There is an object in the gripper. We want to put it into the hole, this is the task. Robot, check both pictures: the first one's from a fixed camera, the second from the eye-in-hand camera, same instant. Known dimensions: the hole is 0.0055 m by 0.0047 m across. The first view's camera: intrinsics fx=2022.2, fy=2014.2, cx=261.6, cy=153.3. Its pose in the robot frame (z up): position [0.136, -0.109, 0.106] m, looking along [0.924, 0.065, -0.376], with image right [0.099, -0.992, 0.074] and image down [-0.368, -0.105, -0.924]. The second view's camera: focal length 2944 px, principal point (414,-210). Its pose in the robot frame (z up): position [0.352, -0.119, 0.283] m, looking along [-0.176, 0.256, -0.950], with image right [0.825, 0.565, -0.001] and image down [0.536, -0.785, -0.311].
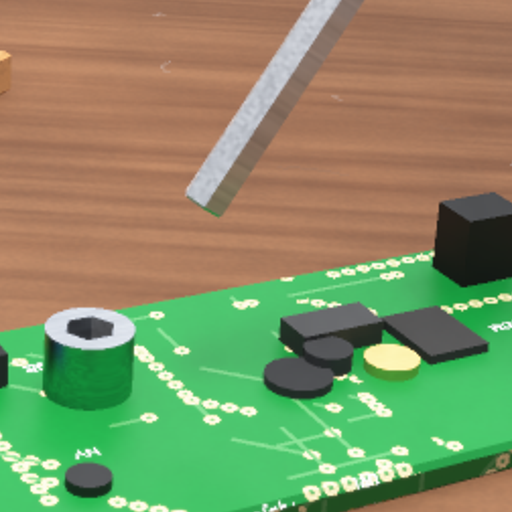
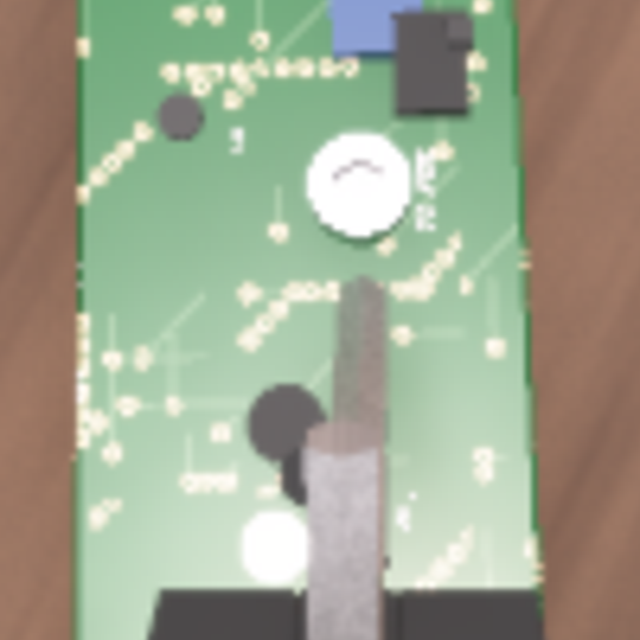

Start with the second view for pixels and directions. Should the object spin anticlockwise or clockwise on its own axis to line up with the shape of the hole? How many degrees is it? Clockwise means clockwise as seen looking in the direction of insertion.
Anticlockwise, 2°
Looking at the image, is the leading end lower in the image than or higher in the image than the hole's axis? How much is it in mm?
Lower, 12.4 mm
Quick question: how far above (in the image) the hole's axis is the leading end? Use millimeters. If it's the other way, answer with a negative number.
-12.4
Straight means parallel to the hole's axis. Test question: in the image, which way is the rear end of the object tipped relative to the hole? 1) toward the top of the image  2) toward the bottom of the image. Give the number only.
2
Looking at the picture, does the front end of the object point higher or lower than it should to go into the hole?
higher
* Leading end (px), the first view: (201,206)
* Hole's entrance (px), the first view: (90,328)
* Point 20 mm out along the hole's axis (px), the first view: (98,148)
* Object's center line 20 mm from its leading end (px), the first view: (308,44)
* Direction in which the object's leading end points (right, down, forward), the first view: [-0.55, 0.83, 0.05]
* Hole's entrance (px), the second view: (359,183)
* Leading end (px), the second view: (363,298)
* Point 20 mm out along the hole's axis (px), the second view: (355,141)
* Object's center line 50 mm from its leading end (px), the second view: (351,602)
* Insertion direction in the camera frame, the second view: [0.00, 0.31, 0.95]
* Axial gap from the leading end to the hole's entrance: 11.7 mm
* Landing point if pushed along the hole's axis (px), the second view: (365,317)
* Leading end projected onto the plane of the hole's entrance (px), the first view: (194,306)
